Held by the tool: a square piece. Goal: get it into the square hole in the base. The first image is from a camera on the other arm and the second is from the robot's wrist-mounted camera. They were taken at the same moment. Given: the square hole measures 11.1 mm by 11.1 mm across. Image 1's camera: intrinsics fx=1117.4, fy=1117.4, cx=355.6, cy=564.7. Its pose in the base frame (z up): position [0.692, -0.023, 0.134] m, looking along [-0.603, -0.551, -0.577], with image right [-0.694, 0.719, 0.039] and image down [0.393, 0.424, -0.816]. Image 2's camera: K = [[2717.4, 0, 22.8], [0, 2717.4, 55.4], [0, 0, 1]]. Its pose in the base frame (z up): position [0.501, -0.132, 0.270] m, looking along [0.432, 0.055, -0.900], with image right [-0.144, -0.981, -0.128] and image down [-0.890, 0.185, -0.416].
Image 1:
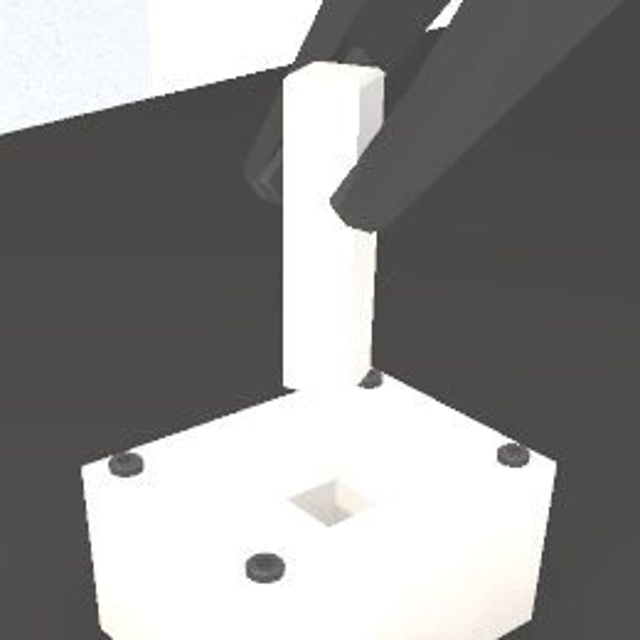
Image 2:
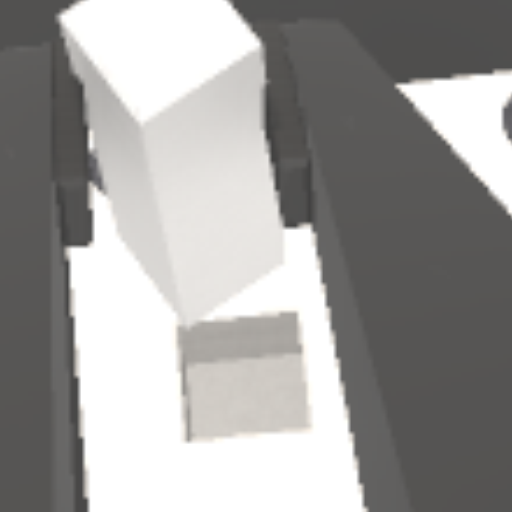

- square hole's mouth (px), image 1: [332, 499]
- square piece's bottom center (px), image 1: [327, 381]
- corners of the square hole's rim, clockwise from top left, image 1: [285, 496], [336, 475], [380, 502], [328, 525]
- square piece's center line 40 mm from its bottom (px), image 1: [334, 102]
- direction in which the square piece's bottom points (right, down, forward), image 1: [-0.04, 0.82, 0.58]
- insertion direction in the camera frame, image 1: [-0.04, 0.82, 0.58]
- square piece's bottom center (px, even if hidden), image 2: [202, 251]
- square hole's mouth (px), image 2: [242, 374]
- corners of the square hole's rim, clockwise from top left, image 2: [175, 322], [297, 309], [310, 427], [186, 439]
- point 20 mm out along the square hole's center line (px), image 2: [228, 299]
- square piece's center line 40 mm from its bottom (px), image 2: [163, 50]
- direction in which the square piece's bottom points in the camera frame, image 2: [0.13, 0.42, 0.90]
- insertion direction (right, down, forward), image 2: [0.13, 0.42, 0.90]
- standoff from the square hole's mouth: 23 mm
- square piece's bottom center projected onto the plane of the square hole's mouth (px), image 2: [220, 341]
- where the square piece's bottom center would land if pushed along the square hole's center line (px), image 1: [323, 510]

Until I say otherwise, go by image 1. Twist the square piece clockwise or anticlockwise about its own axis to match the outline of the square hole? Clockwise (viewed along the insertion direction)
clockwise

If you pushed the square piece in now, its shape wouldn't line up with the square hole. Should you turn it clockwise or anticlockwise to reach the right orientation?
Turn it clockwise.

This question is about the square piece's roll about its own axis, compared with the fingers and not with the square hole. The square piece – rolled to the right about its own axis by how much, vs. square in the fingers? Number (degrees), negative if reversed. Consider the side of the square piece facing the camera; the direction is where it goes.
29

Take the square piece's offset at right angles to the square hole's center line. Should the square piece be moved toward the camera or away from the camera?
away from the camera

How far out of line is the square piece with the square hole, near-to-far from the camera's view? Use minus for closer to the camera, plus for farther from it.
-3 mm
